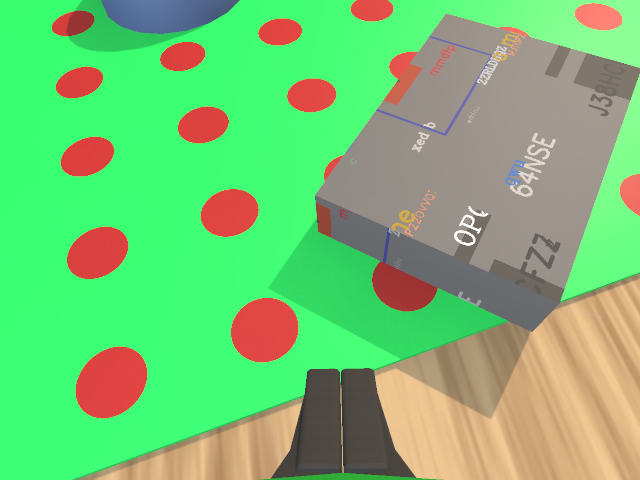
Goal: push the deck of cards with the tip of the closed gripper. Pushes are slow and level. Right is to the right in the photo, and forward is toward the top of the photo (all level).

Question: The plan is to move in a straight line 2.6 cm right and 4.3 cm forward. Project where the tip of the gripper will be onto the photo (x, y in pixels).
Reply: (438, 232)

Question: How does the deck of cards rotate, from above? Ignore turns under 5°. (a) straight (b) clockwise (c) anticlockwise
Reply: a

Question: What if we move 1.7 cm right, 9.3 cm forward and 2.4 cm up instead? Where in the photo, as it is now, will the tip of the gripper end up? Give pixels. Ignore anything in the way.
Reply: (393, 33)

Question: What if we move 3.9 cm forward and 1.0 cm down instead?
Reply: (338, 267)
